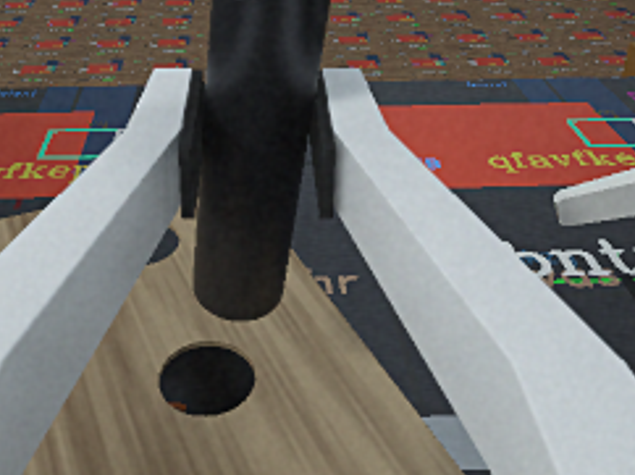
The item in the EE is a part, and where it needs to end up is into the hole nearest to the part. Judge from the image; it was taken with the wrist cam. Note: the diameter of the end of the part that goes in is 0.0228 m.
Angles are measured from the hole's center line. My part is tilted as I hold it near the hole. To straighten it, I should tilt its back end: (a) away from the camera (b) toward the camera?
a
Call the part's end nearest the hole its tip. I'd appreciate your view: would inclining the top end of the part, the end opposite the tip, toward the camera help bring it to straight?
No
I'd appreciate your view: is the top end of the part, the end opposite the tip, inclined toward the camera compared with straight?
Yes
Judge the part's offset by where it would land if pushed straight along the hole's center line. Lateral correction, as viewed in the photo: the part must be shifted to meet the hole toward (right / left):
Left
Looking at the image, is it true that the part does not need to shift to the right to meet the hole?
Yes
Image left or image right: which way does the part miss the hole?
Image right
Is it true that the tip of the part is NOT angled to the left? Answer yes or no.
no
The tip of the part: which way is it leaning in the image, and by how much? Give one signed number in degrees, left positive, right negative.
5°
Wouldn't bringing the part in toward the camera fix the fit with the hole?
No
